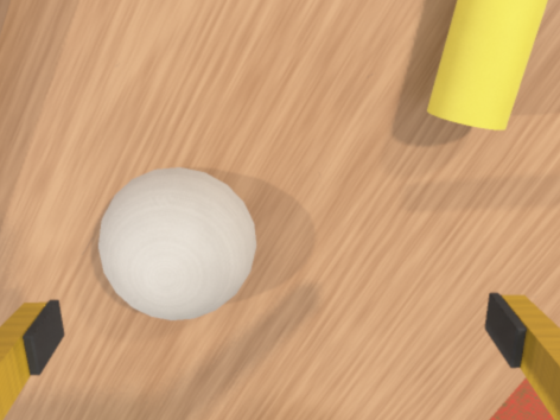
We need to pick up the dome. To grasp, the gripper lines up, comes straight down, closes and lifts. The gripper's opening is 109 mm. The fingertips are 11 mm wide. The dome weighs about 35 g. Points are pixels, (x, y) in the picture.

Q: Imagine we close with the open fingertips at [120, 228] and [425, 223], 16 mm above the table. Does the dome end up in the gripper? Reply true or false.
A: false
